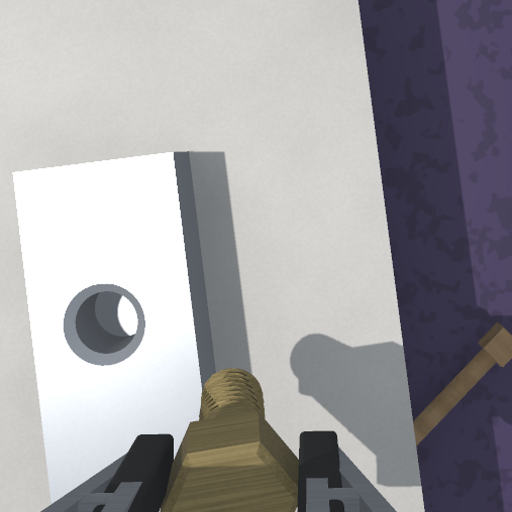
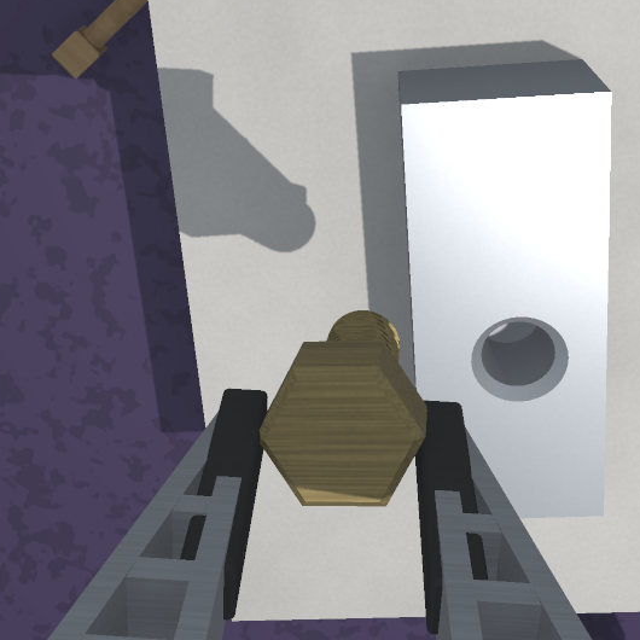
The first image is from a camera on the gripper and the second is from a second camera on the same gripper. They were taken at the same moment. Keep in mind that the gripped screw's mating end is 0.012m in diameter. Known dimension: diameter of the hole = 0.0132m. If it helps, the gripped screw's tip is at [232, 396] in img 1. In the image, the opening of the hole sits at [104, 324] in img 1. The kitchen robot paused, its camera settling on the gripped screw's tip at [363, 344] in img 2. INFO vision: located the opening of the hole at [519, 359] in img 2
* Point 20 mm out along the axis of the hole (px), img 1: [77, 347]
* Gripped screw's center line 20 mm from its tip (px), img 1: [232, 451]
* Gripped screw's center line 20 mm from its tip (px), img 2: [351, 391]
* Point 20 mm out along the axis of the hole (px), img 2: [537, 423]
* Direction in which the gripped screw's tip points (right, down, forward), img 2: [0.13, -0.16, 0.98]
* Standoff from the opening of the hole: 16.4 mm
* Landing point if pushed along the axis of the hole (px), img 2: [364, 297]
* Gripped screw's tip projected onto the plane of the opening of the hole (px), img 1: [239, 372]
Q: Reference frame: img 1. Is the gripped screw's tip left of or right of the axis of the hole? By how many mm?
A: 28.5 mm right
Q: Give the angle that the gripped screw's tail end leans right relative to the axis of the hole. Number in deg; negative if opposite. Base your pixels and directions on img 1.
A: 5
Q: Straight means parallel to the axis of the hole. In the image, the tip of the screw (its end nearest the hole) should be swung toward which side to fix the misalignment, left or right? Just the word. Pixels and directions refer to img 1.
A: right
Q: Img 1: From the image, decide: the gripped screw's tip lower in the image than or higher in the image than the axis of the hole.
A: Lower
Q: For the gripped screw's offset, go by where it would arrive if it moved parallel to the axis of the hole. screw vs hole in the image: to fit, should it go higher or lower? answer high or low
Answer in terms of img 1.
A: high
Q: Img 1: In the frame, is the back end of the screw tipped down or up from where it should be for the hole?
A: down
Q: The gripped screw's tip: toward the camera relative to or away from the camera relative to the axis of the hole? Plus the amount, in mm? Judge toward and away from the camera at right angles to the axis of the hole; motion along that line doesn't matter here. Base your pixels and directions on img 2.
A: 16.0 mm toward
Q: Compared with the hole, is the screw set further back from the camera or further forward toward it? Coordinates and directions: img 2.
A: Further forward
